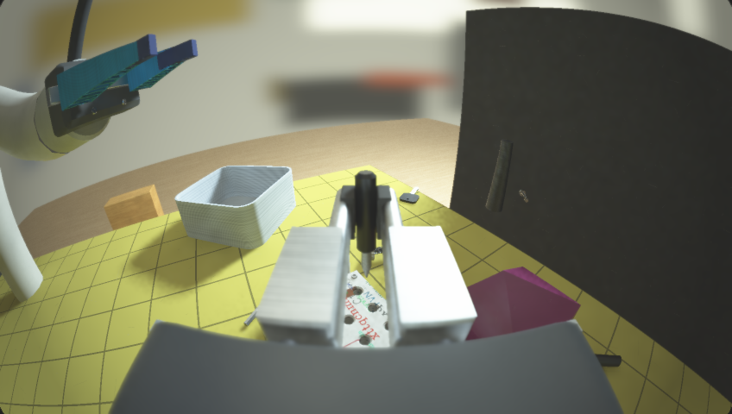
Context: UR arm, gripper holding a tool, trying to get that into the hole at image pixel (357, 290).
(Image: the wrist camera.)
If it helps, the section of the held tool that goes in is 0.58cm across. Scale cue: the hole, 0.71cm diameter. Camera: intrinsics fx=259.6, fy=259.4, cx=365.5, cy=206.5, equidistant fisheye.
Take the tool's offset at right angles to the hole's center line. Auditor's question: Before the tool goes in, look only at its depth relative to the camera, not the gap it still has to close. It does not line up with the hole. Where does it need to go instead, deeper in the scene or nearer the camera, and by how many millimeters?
Deeper in the scene, 20.5 mm
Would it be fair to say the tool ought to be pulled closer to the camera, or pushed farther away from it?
pushed
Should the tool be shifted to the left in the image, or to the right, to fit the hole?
It should be shifted to the left.
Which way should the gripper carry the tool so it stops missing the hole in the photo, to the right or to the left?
It should carry it to the left.
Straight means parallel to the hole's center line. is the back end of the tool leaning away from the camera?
yes
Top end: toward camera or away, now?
away
